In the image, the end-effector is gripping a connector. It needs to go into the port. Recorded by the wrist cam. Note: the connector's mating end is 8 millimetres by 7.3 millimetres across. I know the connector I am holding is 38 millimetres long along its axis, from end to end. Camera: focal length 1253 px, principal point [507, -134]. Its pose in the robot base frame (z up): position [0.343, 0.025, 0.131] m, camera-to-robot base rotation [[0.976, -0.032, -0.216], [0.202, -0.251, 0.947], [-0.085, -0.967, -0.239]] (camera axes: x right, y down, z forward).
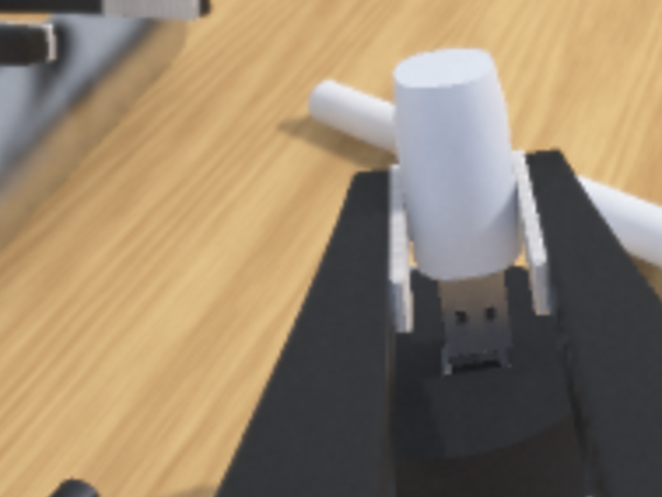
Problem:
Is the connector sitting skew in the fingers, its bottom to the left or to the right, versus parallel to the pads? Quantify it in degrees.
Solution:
right, 1 degree

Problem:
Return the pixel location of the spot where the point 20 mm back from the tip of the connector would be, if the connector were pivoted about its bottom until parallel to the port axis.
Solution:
[464, 193]

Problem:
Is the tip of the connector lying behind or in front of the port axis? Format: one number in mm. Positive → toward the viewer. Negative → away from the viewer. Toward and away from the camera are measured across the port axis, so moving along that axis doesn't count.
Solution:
0.4

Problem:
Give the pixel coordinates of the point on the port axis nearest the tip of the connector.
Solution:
[471, 334]

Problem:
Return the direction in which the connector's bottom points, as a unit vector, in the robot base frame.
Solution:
[0.01, 0.05, -1.00]

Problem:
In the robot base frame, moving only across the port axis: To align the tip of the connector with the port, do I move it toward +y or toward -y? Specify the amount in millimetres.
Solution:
+y, 0.1 mm

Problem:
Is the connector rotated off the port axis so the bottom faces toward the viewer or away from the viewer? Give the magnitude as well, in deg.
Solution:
away, 3 degrees

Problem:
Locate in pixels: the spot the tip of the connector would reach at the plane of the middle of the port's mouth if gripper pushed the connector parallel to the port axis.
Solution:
[480, 353]

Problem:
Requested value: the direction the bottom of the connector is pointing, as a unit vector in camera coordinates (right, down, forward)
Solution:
[0.11, 0.95, 0.29]

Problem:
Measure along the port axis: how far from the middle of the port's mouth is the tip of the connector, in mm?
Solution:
2.5 mm

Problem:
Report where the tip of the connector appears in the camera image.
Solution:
[479, 335]

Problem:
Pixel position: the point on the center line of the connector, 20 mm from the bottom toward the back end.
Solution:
[460, 198]

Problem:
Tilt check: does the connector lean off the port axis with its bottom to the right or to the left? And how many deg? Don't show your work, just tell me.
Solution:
right, 1 degree

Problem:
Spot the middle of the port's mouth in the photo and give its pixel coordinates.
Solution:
[473, 352]

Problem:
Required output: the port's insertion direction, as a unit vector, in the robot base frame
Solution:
[0.00, 0.00, -1.00]

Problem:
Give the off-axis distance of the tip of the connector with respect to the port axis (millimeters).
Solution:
1.0 mm
